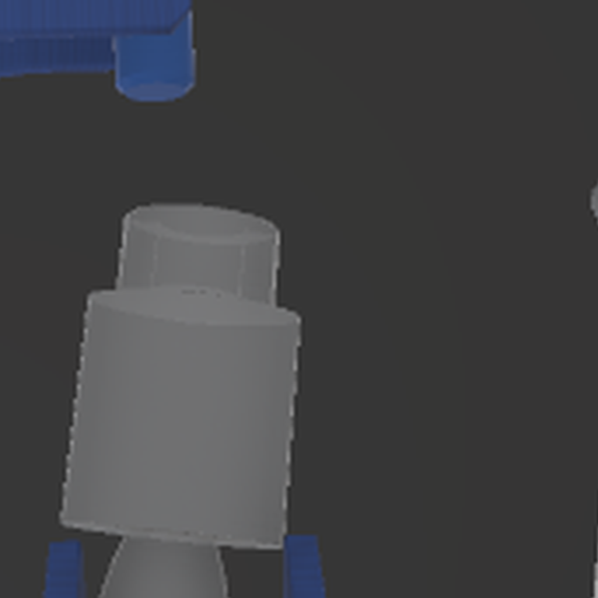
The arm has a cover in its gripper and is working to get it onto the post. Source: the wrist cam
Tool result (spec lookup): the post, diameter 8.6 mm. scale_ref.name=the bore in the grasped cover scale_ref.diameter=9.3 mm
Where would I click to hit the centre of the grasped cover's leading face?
(202, 225)
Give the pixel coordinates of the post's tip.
(155, 92)
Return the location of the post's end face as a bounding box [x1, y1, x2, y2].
[125, 82, 185, 101]
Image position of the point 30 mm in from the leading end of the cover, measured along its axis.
(173, 520)
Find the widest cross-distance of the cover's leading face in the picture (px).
155 px
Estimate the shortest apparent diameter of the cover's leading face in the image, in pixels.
39 px
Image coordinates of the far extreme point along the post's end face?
(156, 101)
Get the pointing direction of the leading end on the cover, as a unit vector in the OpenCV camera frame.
[0.10, -0.93, 0.35]
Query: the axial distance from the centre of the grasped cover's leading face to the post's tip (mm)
15 mm
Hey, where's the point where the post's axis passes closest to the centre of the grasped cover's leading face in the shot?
(160, 226)
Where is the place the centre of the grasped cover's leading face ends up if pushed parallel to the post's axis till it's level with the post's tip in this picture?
(196, 91)
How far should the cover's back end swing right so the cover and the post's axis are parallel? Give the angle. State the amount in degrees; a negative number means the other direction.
+8
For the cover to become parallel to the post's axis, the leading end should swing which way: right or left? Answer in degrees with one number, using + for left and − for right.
+8
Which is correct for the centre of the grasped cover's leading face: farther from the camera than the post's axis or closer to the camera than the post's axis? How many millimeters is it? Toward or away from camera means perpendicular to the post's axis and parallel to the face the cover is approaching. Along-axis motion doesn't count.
0 mm
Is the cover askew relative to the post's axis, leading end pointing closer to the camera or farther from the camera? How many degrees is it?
farther, 2 deg
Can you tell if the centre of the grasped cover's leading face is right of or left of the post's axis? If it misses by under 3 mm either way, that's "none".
right
